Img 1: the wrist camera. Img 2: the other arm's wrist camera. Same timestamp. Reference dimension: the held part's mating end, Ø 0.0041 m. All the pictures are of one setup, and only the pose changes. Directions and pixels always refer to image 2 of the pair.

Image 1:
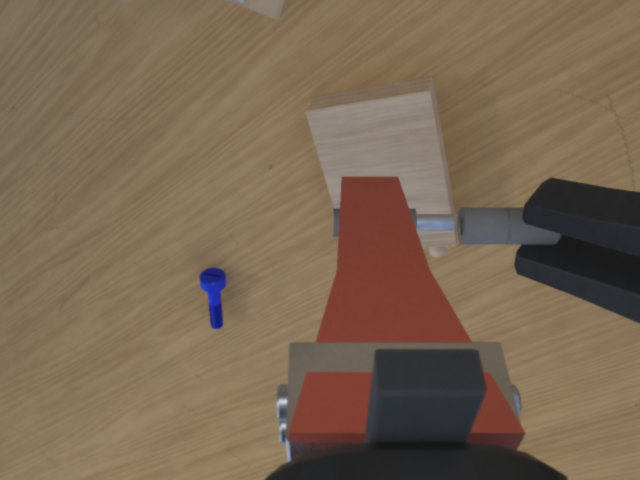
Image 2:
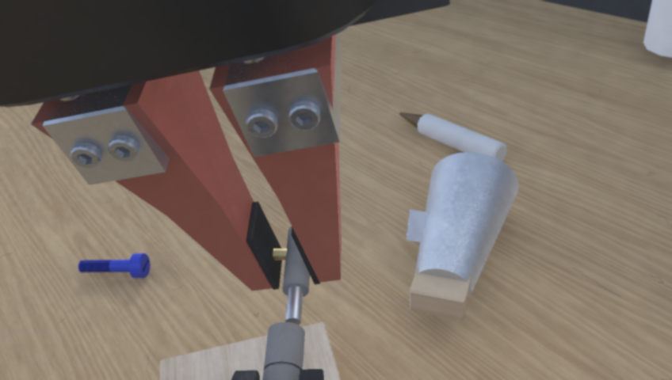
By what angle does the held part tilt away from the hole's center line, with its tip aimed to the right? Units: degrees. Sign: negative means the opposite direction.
0
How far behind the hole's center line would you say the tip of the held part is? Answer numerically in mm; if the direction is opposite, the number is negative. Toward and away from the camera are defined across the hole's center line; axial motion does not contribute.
-1
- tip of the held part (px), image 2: (293, 322)
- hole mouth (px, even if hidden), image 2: (286, 331)
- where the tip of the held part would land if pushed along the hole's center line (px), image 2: (292, 330)
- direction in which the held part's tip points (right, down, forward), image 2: [-0.02, 0.72, -0.69]

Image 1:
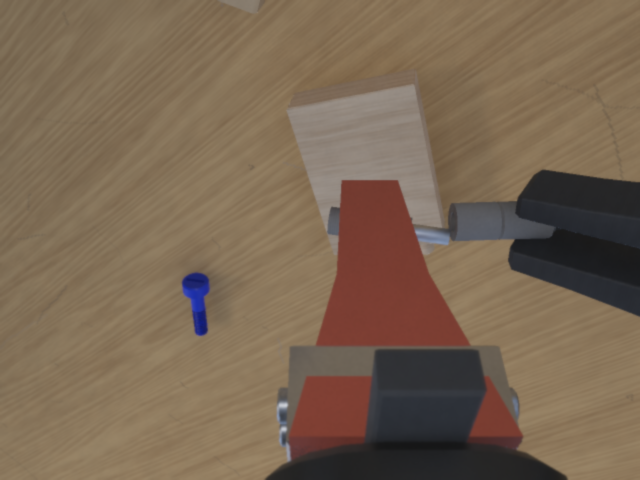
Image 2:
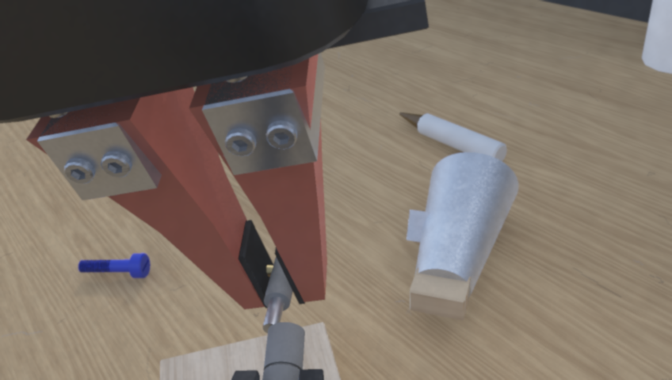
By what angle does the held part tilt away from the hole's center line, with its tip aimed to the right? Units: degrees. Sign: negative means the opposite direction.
-6
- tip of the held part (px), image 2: (270, 328)
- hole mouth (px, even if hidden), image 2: (286, 331)
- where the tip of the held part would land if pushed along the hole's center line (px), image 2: (270, 330)
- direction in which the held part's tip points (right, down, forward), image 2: [-0.09, 0.56, -0.83]

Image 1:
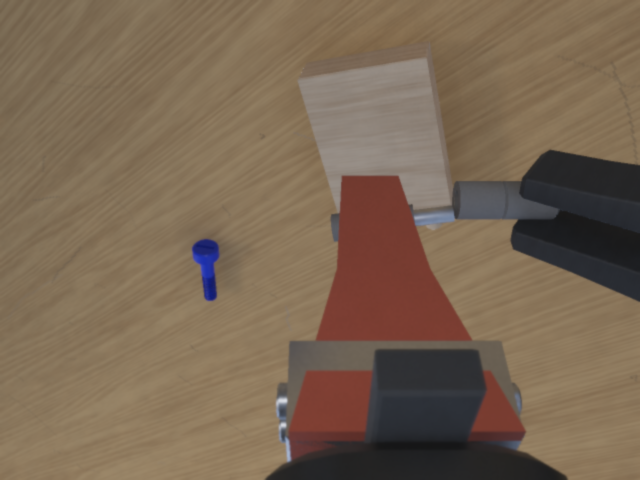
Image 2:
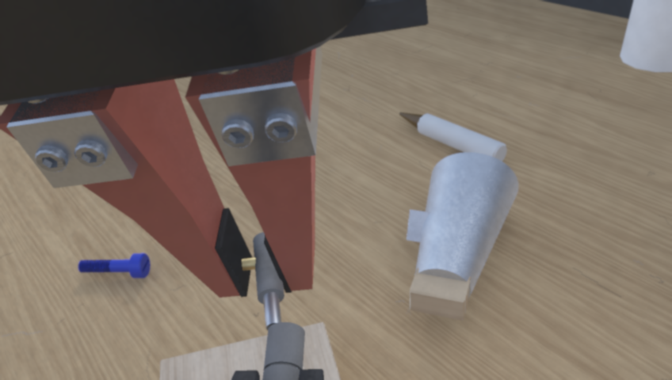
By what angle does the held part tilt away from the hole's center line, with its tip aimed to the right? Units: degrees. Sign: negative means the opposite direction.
10
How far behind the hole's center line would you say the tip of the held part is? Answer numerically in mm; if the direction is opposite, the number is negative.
-1
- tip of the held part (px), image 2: (274, 327)
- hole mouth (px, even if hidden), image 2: (286, 331)
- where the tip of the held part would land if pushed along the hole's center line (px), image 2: (273, 329)
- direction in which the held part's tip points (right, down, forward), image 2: [0.16, 0.68, -0.72]

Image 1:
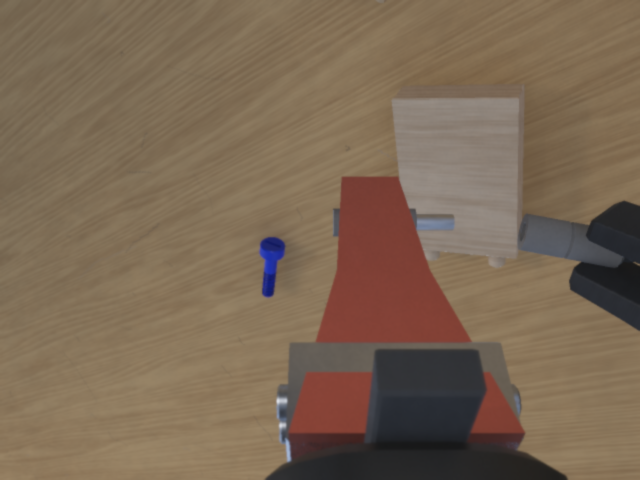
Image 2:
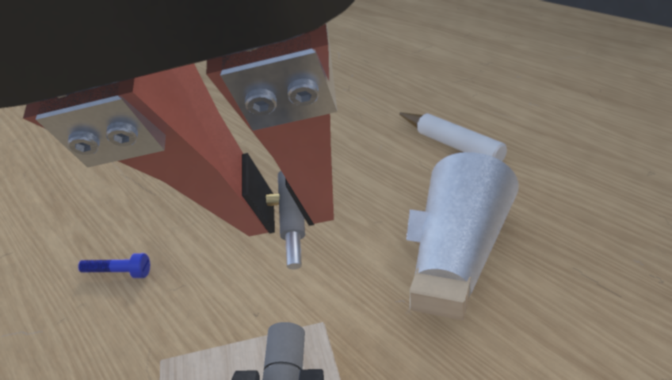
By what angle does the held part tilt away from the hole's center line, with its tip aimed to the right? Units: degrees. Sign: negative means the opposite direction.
7
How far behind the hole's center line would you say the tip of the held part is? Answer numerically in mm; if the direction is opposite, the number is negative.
-4
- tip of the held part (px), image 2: (294, 266)
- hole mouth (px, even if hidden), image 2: (286, 331)
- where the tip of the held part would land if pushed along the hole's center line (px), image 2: (289, 324)
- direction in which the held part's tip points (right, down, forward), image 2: [0.09, 0.84, -0.54]
